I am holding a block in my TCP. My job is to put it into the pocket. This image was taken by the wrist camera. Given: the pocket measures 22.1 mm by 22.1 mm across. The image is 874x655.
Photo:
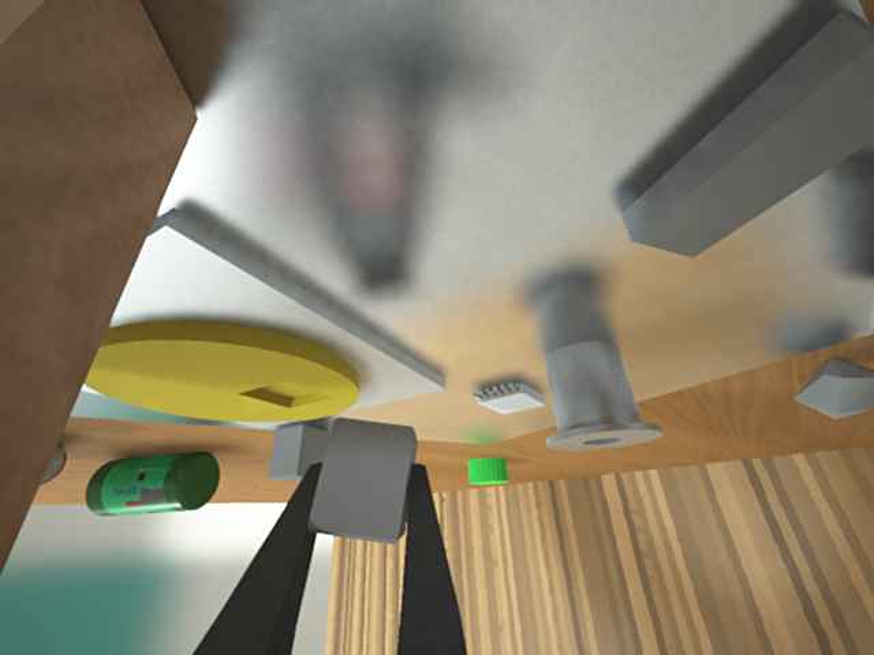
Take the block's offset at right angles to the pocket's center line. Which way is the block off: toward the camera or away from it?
Toward the camera, 25.8 mm.
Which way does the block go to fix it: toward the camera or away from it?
Away from the camera, 25.8 mm.
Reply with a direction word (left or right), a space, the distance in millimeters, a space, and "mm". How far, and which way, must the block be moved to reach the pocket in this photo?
left 28.9 mm
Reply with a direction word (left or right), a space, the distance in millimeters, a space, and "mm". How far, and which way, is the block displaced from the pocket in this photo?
right 28.9 mm
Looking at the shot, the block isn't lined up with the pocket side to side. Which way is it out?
Right
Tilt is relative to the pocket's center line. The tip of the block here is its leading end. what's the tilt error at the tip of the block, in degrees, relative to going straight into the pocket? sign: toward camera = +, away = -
+5°
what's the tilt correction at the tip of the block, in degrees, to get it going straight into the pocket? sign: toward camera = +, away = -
-5°
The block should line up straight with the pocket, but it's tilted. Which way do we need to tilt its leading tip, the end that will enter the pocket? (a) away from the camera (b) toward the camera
a
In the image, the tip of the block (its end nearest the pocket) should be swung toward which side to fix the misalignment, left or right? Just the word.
left
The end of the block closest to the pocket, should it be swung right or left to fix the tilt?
It should be swung left.
